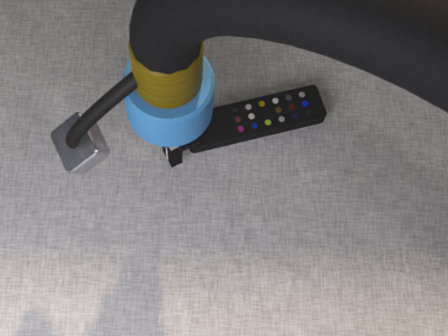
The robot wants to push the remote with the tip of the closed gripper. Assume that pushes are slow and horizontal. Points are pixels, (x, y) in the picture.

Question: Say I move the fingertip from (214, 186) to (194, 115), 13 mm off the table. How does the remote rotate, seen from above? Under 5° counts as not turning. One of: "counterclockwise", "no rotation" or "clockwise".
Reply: clockwise
